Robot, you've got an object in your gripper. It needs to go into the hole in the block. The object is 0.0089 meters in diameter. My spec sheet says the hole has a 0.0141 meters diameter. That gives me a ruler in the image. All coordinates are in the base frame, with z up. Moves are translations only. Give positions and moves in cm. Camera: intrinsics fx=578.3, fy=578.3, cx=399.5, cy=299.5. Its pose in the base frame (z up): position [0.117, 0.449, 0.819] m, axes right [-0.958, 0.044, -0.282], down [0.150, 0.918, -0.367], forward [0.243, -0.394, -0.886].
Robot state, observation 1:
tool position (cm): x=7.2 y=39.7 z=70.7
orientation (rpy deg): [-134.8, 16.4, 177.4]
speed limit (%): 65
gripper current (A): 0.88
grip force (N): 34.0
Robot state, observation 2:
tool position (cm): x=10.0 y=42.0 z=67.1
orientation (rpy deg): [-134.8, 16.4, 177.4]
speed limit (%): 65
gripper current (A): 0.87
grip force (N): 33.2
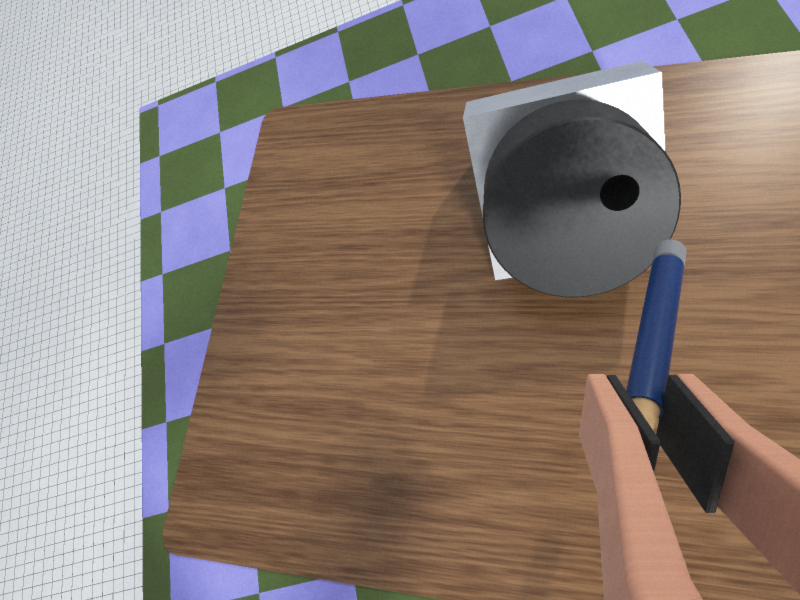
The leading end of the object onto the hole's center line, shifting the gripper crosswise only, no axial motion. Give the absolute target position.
x=10.7 y=41.7 z=67.5

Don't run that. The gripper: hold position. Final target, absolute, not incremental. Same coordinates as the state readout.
x=10.0 y=42.0 z=67.1

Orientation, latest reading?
[-134.8, 16.4, 177.4]
